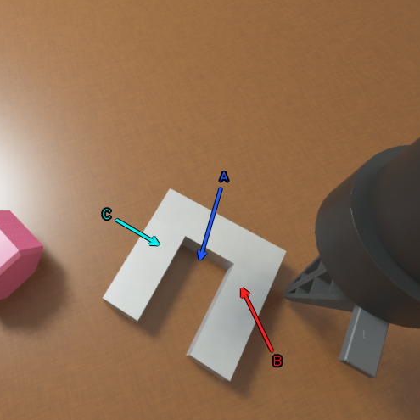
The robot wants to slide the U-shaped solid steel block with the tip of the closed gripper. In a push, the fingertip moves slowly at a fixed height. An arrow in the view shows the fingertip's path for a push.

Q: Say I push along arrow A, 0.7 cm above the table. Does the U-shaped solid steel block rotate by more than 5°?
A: No
